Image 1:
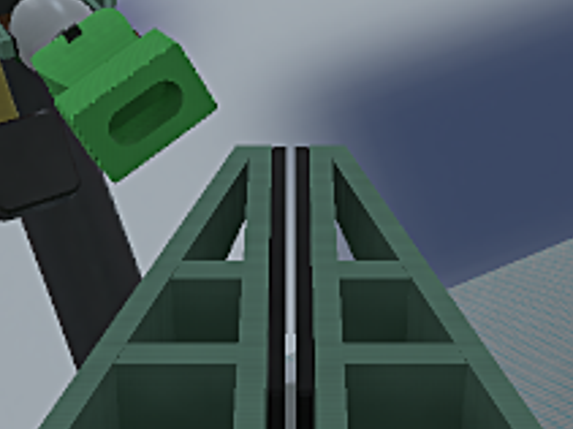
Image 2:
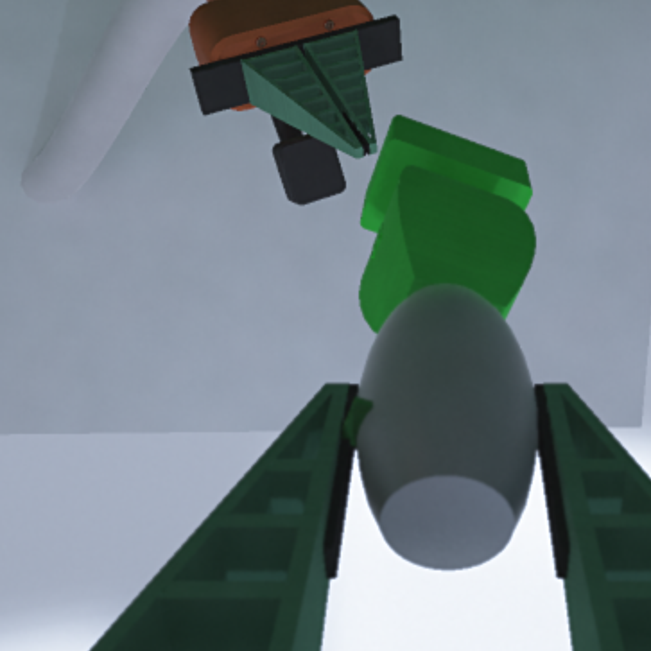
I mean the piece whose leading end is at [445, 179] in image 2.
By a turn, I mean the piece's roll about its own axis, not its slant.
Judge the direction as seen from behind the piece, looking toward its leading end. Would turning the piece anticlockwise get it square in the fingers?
yes

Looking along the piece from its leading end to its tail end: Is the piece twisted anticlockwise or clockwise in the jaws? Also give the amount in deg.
anticlockwise, 20.9°

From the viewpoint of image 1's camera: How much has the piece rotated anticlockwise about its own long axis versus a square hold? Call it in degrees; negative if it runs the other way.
+20.9

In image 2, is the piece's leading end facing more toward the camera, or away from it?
away

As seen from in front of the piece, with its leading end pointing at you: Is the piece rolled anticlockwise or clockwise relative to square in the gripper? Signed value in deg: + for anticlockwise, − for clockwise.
+20.9
